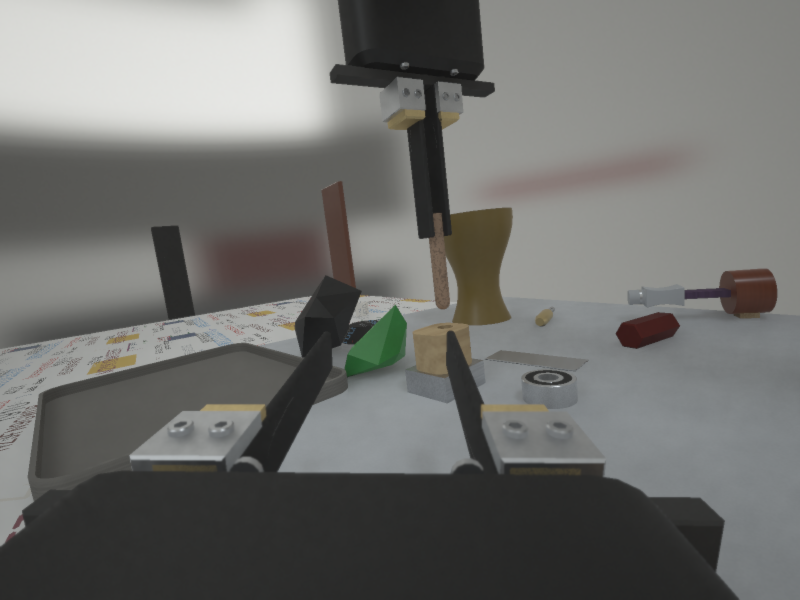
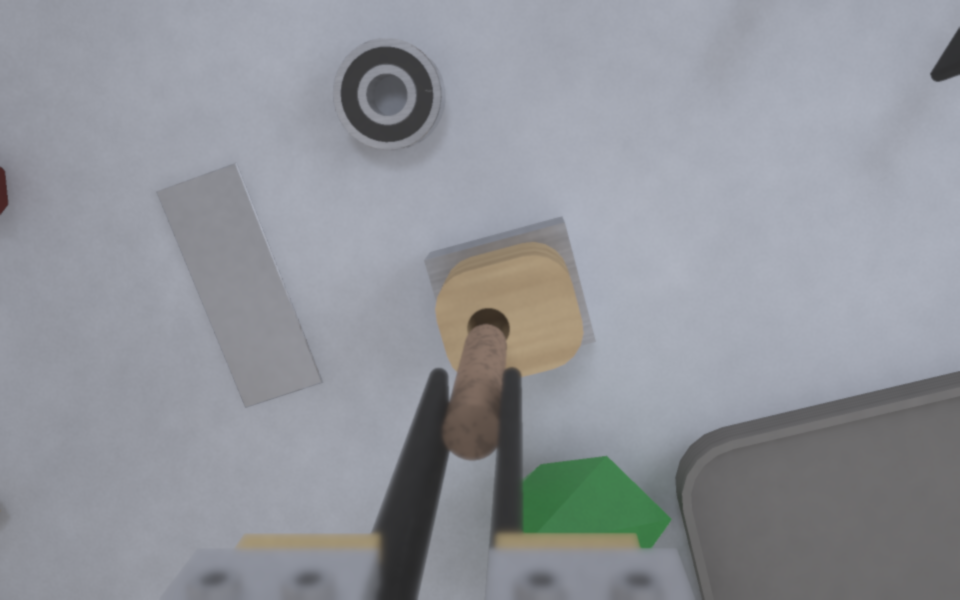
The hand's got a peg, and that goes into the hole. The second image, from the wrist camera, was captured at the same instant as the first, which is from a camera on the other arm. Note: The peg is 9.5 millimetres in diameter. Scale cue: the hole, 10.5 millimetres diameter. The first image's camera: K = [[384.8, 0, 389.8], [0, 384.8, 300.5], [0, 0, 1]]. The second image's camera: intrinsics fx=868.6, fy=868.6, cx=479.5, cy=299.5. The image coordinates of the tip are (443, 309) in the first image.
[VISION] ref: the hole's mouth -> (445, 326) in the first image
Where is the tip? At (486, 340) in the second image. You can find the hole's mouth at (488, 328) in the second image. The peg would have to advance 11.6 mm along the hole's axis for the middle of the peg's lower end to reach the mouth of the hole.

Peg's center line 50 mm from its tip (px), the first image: (435, 231)
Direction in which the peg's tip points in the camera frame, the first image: [0.12, 0.98, 0.13]
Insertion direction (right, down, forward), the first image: [0.12, 0.98, 0.13]
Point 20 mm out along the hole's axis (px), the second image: (485, 349)
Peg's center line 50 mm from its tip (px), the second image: (475, 411)
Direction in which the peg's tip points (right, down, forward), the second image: [0.05, -0.20, 0.98]
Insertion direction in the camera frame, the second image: [0.05, -0.20, 0.98]
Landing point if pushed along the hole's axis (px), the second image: (488, 328)
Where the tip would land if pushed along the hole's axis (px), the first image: (445, 326)
